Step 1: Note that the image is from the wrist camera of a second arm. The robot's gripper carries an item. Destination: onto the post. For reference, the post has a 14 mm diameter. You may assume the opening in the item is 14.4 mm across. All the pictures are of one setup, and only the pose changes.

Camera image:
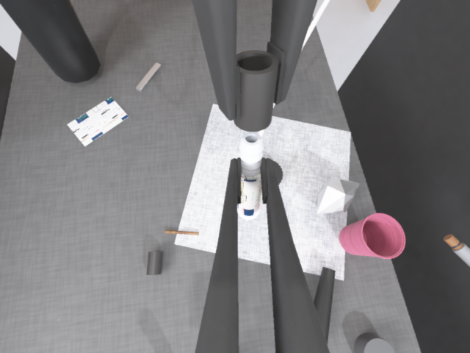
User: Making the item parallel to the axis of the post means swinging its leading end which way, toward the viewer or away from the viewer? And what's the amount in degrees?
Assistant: 0 degrees
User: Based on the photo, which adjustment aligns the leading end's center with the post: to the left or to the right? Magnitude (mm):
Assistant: 0 mm
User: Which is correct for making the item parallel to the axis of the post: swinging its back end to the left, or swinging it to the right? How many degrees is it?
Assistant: 0 degrees
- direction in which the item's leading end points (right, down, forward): [0.03, 0.60, 0.80]

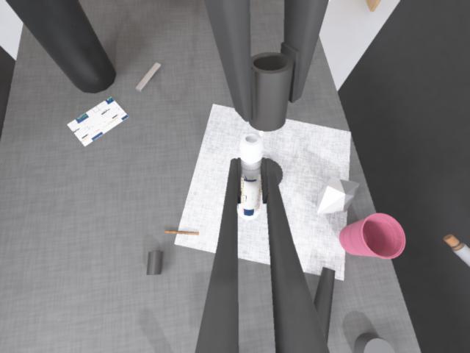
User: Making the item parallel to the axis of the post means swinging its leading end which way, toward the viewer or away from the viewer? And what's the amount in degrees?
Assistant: away, 2 degrees
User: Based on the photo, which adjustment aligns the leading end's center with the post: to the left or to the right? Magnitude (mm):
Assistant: left, 7 mm
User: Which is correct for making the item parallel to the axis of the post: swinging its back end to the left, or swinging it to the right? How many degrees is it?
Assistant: right, 2 degrees
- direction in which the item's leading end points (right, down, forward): [0.05, 0.63, 0.77]

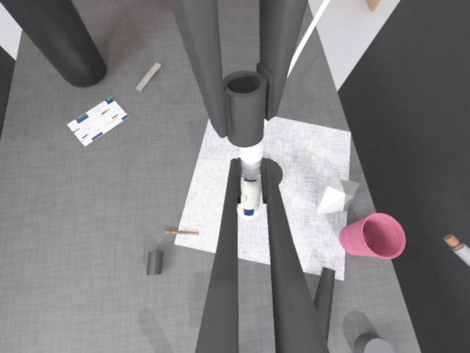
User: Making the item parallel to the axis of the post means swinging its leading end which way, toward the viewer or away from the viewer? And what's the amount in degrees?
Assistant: toward, 1 degree
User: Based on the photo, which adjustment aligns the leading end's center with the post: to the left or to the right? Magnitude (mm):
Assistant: right, 3 mm
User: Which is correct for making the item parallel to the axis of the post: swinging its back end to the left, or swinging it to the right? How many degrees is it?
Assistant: right, 2 degrees
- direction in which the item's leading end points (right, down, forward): [0.06, 0.59, 0.81]

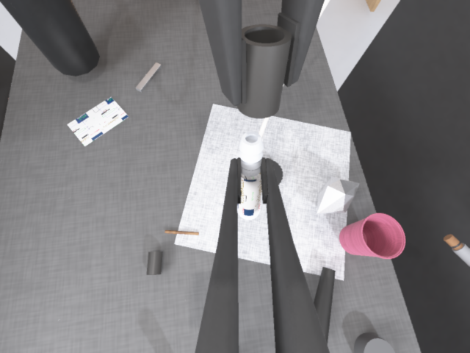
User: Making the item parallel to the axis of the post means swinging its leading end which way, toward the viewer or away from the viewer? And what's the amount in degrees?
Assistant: away, 2 degrees
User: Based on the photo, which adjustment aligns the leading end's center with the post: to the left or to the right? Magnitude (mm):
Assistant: left, 2 mm
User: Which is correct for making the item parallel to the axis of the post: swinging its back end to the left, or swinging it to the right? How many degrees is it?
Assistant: left, 1 degree
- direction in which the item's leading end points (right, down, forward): [0.00, 0.62, 0.78]

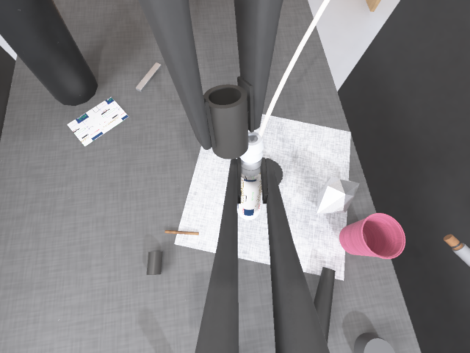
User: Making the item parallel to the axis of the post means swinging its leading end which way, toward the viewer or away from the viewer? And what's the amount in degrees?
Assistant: away, 4 degrees
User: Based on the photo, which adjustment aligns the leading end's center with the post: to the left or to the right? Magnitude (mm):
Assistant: right, 12 mm
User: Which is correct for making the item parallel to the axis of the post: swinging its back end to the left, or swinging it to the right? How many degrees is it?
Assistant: right, 2 degrees
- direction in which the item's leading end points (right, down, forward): [0.07, 0.65, 0.76]

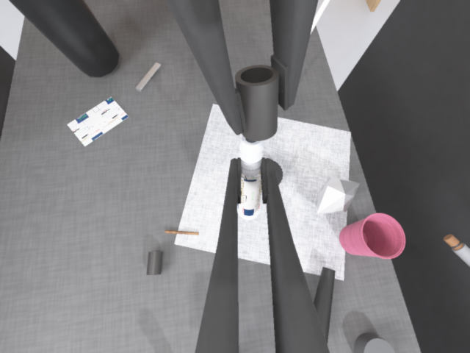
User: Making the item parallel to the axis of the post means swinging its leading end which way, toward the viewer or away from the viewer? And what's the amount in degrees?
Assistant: away, 4 degrees
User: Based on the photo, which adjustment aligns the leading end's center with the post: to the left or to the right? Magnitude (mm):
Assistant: left, 4 mm
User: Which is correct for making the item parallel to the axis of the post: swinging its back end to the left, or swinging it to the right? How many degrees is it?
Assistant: right, 5 degrees
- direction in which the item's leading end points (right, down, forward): [0.11, 0.66, 0.75]

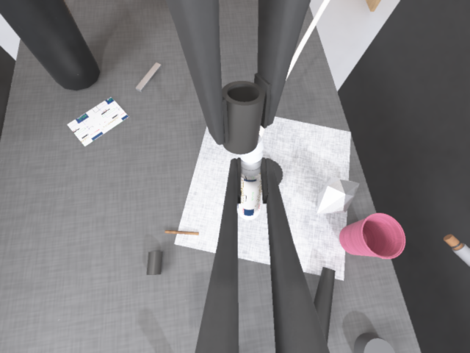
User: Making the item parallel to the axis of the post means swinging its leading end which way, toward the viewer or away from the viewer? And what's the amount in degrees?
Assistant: away, 2 degrees
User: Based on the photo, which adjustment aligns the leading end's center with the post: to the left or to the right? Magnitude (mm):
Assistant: right, 6 mm
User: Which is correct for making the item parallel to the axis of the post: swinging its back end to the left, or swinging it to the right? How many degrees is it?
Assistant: left, 3 degrees
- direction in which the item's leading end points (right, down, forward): [-0.03, 0.62, 0.78]

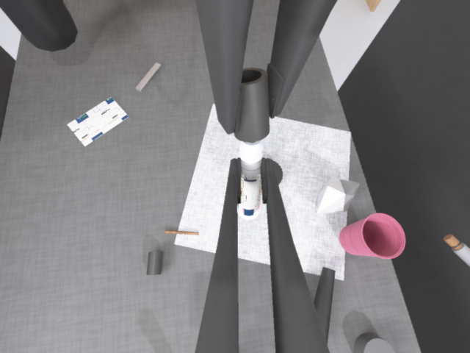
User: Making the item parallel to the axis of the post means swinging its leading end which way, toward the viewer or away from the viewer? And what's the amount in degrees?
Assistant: away, 9 degrees
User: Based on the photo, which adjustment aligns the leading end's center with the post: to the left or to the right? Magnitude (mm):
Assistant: 0 mm
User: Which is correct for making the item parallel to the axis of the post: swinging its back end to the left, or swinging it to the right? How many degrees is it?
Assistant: right, 7 degrees
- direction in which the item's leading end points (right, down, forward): [0.14, 0.71, 0.69]
